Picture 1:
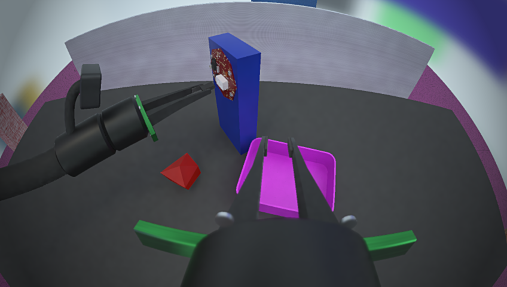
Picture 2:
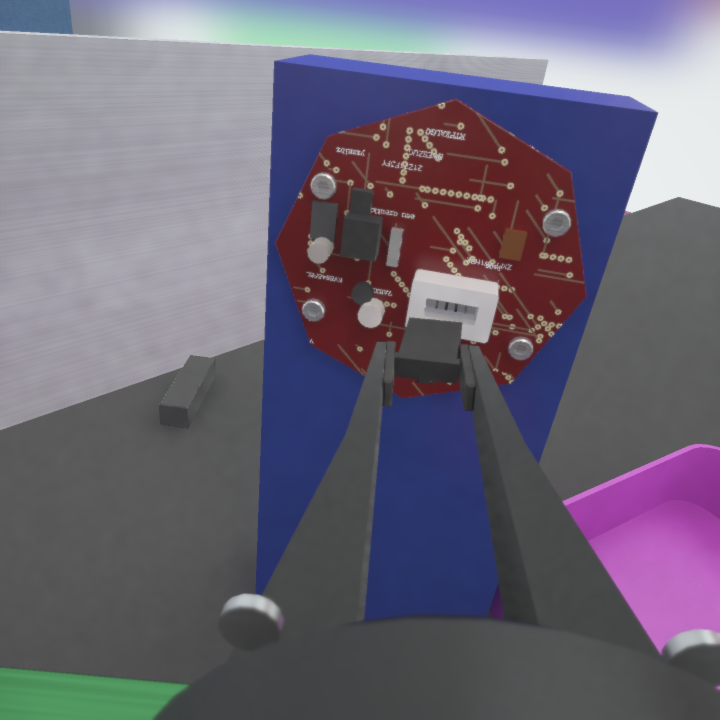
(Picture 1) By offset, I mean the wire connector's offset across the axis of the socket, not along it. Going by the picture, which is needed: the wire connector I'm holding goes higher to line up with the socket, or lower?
lower

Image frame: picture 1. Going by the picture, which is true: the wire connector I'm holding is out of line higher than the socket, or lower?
higher

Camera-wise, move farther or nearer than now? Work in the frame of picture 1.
Nearer

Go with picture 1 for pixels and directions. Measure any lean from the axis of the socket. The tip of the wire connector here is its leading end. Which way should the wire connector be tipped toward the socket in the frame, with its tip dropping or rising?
dropping

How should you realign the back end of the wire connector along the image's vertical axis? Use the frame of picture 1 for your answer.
Tilt it up

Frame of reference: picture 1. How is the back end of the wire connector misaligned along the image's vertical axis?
Tilted down

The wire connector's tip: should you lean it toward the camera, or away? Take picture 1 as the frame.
away

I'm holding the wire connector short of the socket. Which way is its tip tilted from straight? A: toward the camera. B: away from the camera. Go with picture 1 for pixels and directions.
A
